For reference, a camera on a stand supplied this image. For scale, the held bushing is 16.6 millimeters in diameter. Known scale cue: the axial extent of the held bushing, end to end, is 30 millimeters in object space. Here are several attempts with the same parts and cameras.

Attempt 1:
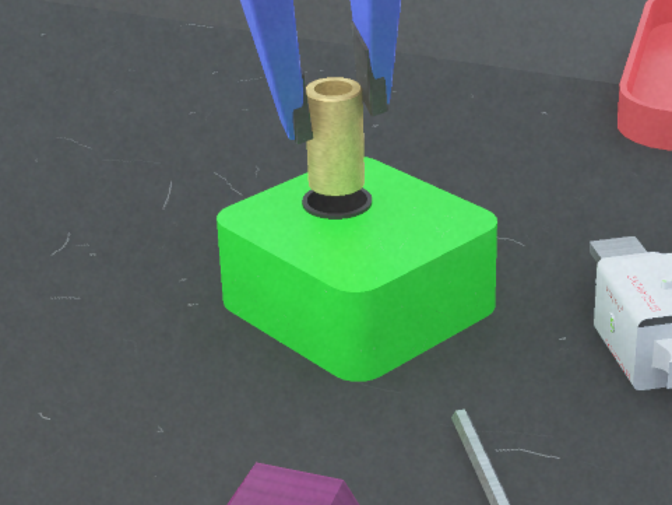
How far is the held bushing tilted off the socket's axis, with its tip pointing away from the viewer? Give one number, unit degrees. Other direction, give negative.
0
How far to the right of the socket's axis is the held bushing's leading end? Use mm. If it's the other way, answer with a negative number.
0.0
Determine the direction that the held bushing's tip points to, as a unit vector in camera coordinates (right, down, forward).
[0.04, 0.89, 0.45]

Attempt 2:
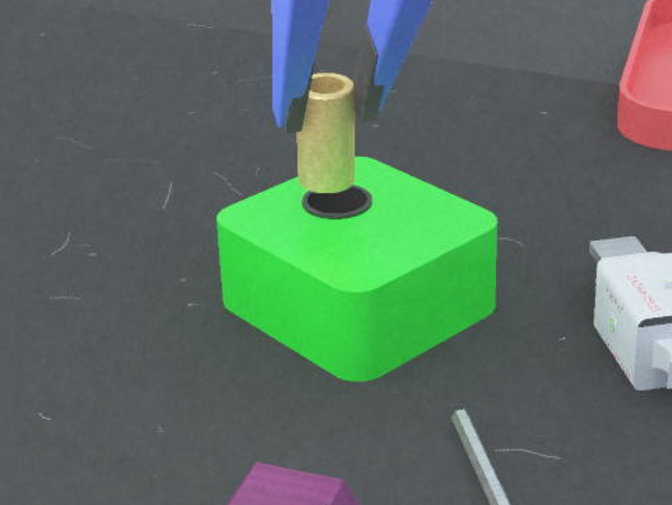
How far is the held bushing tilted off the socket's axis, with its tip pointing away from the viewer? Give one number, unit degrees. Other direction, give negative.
+3
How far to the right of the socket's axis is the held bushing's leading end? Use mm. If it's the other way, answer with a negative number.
-2.9
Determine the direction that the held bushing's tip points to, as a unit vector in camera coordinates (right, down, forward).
[0.01, 0.87, 0.49]

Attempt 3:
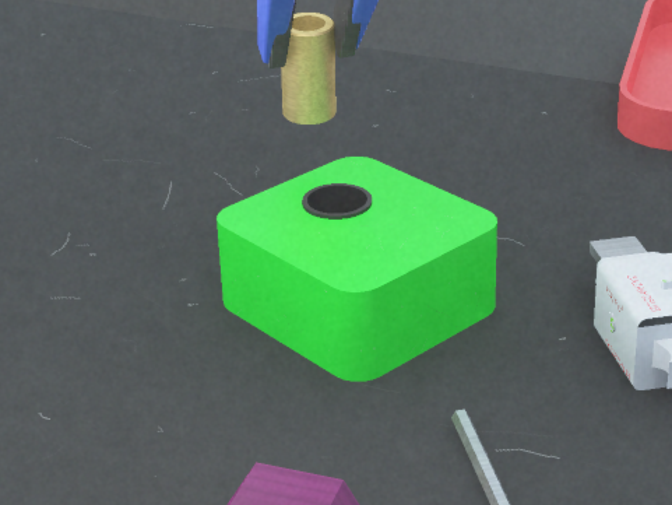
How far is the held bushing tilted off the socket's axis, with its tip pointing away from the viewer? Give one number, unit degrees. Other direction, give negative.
+4
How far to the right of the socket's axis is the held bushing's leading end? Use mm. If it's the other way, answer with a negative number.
-7.4
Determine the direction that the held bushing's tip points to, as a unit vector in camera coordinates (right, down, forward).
[0.02, 0.85, 0.52]

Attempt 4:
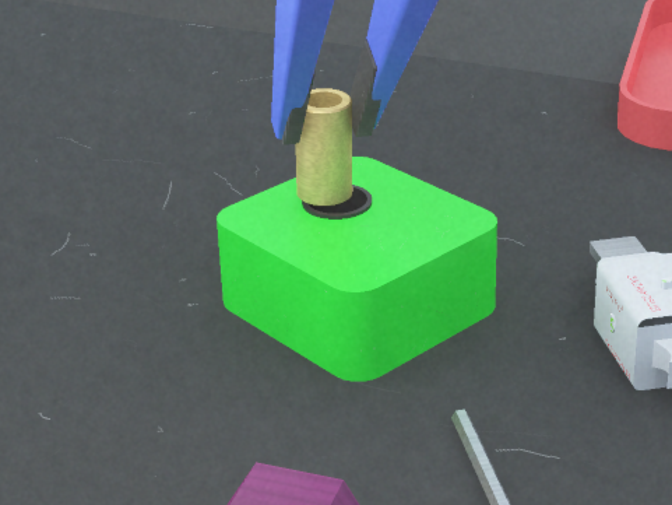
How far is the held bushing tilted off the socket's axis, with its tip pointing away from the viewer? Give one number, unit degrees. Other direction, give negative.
+1
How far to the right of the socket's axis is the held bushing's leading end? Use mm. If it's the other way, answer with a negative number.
-3.6
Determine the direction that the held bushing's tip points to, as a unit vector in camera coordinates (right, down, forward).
[0.01, 0.88, 0.47]

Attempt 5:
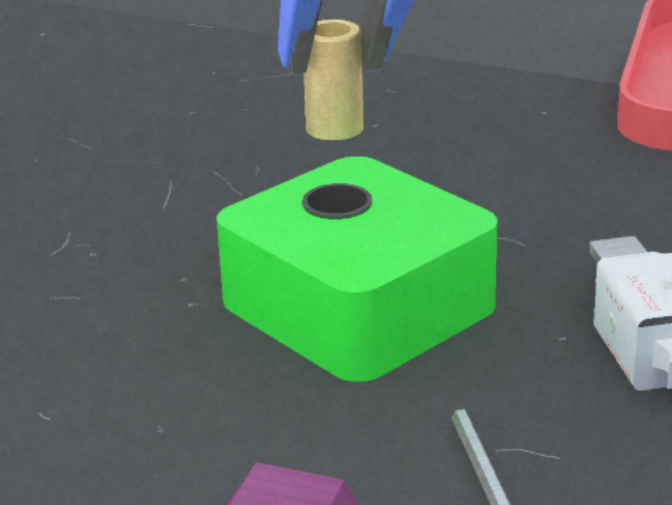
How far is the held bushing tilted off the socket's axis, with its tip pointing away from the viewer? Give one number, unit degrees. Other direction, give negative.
0
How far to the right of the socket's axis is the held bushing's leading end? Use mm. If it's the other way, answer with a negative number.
+0.1
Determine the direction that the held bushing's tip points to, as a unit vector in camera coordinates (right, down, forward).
[0.04, 0.89, 0.46]
